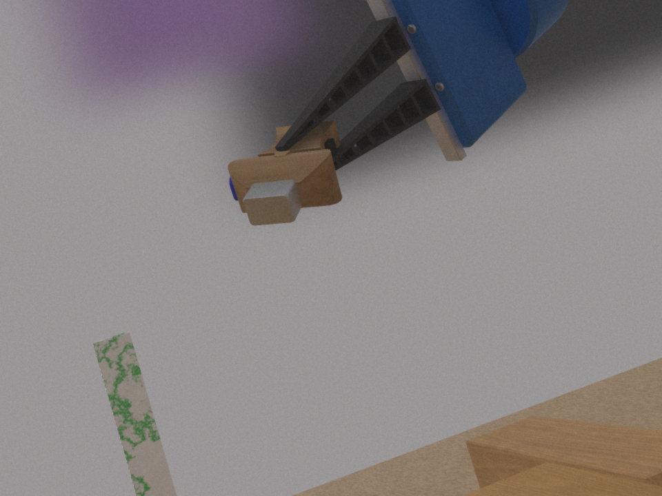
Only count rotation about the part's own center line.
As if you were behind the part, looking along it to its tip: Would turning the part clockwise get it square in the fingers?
Yes
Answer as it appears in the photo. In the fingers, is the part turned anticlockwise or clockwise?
Clockwise
